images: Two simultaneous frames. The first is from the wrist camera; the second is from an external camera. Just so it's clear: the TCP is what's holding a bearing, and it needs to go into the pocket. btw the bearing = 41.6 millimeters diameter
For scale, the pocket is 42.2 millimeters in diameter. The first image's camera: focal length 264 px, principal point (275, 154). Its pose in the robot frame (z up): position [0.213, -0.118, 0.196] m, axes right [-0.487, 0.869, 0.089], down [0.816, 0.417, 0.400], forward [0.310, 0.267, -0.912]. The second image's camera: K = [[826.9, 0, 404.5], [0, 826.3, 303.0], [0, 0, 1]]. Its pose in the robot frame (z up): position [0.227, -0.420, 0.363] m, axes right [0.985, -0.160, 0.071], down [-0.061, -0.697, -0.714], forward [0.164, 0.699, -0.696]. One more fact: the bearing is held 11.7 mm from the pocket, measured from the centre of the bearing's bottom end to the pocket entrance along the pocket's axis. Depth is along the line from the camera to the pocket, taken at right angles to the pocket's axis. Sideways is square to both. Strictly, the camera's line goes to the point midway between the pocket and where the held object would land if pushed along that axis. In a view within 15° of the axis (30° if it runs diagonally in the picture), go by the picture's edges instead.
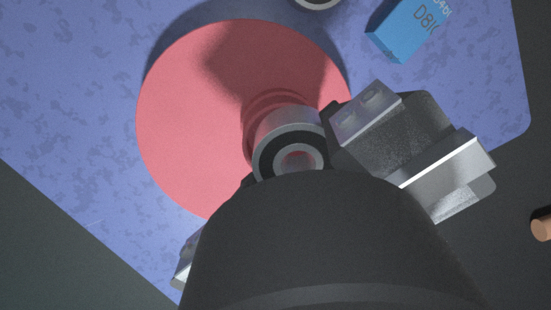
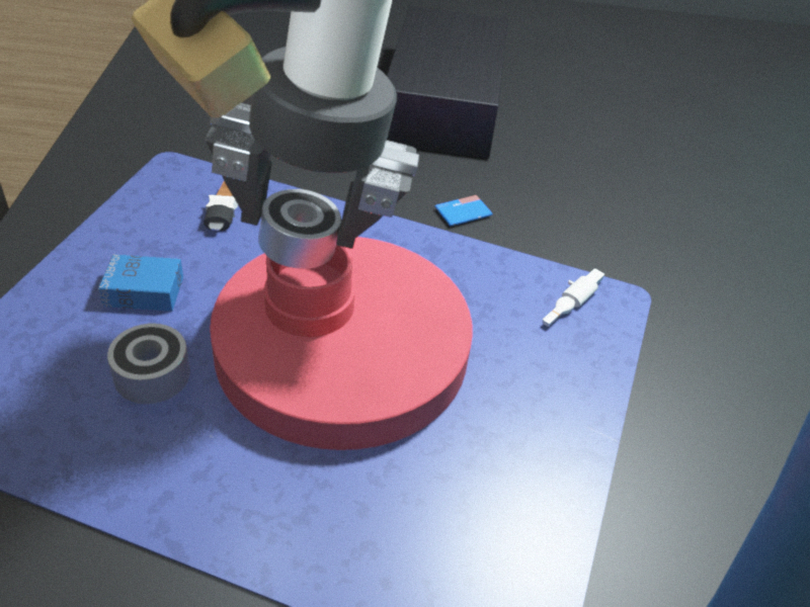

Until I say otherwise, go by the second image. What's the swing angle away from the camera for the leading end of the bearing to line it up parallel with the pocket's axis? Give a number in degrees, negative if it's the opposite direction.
0.2
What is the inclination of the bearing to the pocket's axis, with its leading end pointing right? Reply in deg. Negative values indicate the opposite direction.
-9.2
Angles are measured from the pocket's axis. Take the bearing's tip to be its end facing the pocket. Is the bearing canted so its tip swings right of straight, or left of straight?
Left
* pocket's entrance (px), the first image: (284, 145)
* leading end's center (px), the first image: (295, 143)
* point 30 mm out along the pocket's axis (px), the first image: (292, 169)
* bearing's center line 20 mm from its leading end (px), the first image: (298, 164)
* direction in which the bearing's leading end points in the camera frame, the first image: [0.00, -0.52, 0.85]
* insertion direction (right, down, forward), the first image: [-0.09, -0.40, 0.91]
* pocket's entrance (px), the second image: (309, 259)
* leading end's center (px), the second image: (296, 242)
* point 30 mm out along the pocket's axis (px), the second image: (308, 216)
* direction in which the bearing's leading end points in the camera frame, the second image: [-0.23, 0.71, 0.67]
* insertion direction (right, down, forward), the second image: [-0.07, 0.71, 0.70]
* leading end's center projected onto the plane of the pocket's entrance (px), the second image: (297, 259)
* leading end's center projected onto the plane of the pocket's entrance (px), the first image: (291, 135)
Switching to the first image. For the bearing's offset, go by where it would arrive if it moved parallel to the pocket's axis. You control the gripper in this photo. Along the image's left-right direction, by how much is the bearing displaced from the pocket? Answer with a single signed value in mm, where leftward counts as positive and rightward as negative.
-5.6 mm
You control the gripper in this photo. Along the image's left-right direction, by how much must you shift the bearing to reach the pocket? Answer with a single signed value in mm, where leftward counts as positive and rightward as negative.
+5.6 mm
